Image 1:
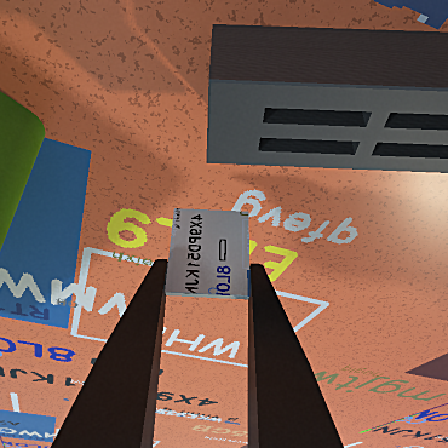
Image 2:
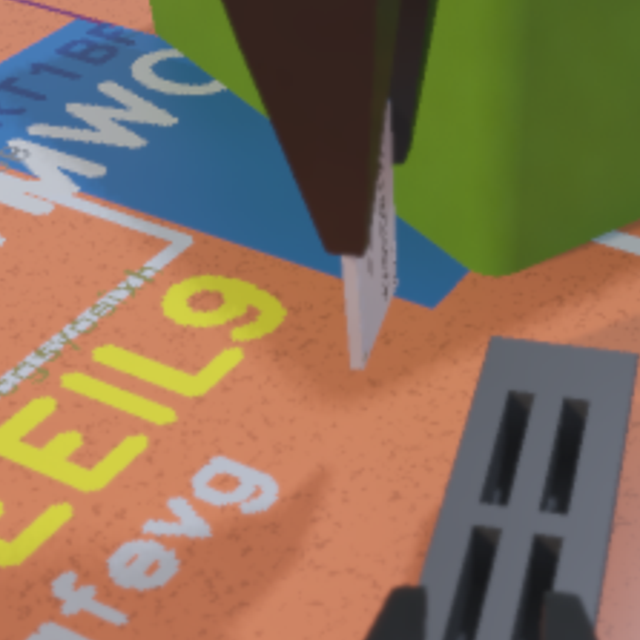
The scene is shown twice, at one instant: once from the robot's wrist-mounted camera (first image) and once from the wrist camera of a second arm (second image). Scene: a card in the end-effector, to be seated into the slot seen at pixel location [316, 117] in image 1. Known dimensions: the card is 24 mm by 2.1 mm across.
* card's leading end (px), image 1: (211, 211)
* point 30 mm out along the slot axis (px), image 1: (330, 206)
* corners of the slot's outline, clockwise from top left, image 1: (264, 107), (372, 111), (365, 127), (262, 123)
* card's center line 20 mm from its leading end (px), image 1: (208, 261)
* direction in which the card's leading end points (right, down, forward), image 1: [0.05, -0.85, 0.53]
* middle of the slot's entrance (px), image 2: (565, 453)
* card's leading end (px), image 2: (374, 325)
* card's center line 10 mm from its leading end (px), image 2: (371, 272)
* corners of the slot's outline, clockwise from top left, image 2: (563, 397), (590, 400), (568, 515), (538, 511)
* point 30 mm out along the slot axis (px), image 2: (583, 275)
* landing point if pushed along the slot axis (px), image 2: (374, 326)
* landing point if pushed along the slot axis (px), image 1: (211, 211)

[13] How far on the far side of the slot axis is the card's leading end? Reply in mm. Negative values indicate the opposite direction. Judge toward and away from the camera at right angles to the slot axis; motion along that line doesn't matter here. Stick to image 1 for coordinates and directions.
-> 31

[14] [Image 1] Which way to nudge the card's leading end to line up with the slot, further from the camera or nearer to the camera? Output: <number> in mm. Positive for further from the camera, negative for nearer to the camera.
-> -31

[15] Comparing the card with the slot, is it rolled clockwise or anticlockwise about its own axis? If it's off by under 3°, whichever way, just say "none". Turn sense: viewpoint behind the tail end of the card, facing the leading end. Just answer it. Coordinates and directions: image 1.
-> none

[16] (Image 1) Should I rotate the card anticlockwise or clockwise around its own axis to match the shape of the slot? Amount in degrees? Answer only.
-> 0.0°

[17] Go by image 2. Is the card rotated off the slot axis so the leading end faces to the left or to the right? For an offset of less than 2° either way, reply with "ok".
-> ok
